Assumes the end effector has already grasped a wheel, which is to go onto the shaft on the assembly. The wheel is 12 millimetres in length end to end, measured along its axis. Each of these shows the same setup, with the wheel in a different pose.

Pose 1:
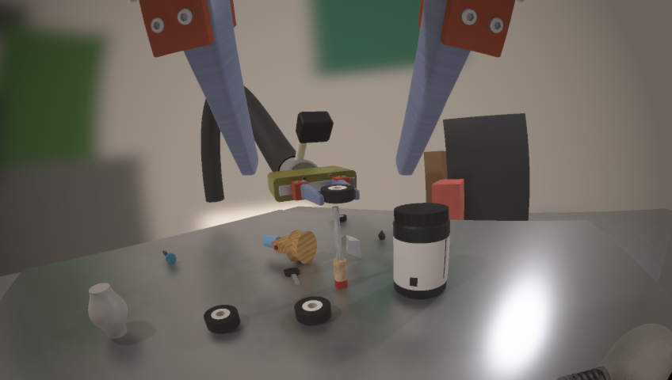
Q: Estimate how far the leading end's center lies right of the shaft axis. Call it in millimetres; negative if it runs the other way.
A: +3.3
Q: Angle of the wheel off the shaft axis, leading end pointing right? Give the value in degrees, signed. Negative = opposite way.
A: -2.0
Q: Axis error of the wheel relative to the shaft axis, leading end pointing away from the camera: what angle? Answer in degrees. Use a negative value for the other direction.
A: +6.3
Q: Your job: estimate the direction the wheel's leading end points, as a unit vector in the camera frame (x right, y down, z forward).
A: [0.05, 0.98, 0.19]

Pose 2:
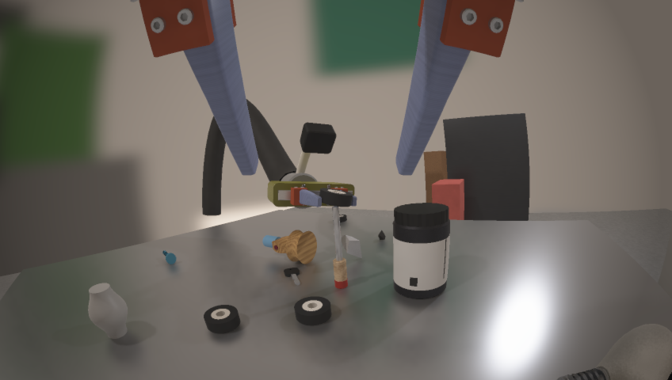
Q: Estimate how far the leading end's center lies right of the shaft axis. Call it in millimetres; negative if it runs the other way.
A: -0.3
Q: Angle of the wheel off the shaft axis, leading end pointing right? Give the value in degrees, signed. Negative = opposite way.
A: -14.8
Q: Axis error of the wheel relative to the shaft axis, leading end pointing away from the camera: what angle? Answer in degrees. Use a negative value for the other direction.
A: +1.4
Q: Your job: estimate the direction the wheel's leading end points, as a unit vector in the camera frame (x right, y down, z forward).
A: [-0.17, 0.98, 0.11]

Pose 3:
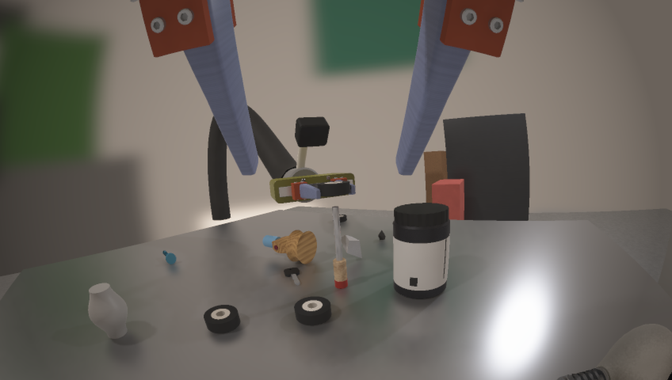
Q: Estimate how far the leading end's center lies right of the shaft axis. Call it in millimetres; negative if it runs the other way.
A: +0.1
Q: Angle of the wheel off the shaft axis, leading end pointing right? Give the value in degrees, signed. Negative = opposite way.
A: 0.0
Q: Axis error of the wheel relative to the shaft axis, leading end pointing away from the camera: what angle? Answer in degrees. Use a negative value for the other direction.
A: +0.2
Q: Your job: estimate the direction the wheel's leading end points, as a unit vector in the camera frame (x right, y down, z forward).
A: [0.08, 0.99, 0.09]

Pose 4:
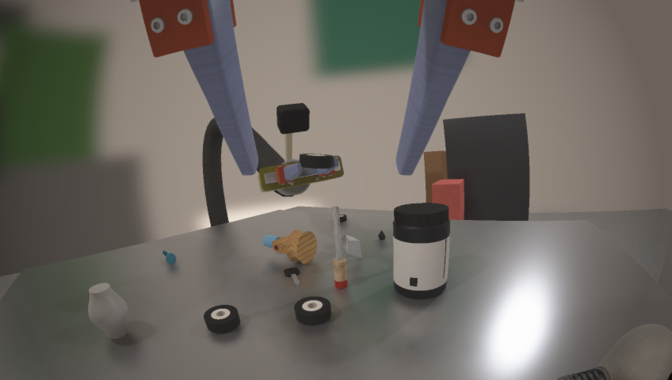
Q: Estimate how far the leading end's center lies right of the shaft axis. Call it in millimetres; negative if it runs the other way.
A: -16.7
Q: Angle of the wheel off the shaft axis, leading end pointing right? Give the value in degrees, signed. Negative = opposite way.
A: -7.6
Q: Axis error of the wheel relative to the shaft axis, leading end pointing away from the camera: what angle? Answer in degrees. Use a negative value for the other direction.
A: +6.0
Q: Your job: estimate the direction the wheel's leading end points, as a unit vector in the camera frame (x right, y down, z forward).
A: [-0.05, 0.98, 0.18]

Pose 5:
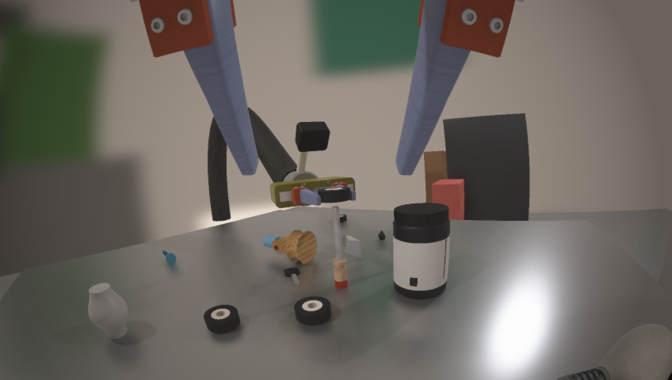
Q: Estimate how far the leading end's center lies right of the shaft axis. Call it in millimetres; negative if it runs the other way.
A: 0.0
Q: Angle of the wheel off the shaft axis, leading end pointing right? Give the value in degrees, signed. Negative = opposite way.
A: 0.0
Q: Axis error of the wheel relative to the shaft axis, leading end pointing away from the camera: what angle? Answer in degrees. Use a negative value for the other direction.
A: 0.0
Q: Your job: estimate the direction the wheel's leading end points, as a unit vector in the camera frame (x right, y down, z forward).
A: [0.08, 0.99, 0.08]
